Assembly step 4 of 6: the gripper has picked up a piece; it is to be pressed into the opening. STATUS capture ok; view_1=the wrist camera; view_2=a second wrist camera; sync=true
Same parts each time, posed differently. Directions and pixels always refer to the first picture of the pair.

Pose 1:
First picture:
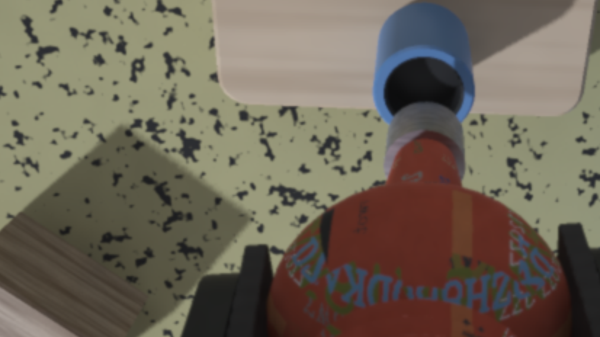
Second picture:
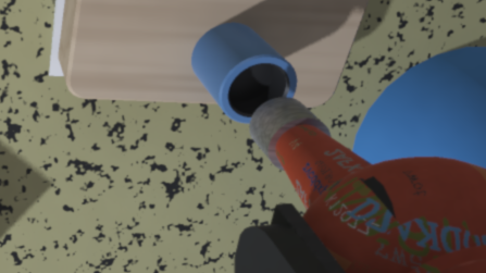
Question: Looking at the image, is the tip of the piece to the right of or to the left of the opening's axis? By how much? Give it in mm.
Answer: 0 mm
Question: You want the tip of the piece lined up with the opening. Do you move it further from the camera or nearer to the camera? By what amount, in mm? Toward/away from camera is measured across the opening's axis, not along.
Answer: 2 mm nearer
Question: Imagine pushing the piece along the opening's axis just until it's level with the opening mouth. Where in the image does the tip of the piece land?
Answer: (425, 105)
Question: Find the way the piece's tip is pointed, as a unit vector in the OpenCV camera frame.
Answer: [0.01, -0.46, 0.89]
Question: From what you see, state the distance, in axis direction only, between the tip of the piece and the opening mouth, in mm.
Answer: 10

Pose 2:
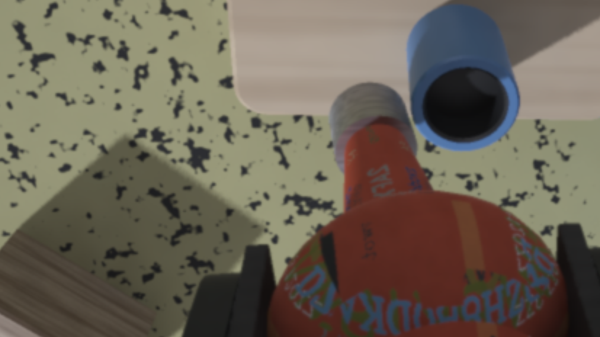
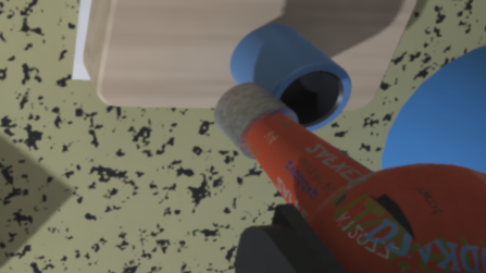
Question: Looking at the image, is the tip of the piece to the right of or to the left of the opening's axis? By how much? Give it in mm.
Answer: 14 mm left
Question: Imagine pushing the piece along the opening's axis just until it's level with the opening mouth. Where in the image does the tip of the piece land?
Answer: (367, 111)
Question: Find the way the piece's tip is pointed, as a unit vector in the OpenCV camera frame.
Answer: [-0.19, -0.54, 0.82]
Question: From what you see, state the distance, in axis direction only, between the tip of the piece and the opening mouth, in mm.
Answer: 1

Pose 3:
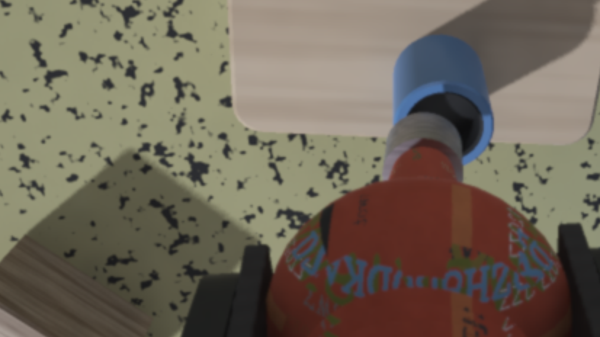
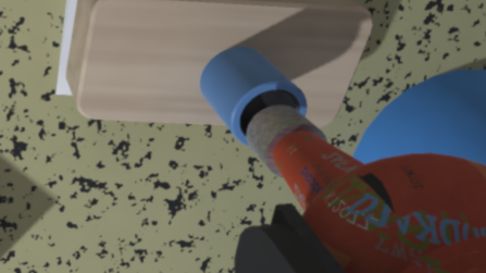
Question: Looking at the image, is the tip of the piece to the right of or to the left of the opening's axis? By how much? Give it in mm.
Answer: 3 mm left
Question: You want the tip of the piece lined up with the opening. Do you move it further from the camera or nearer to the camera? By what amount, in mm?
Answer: 2 mm further
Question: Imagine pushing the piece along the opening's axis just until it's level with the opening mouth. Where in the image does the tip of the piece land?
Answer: (421, 118)
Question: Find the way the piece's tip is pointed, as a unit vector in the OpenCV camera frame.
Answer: [0.00, -0.41, 0.91]
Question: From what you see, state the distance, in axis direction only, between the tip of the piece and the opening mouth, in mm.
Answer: 9
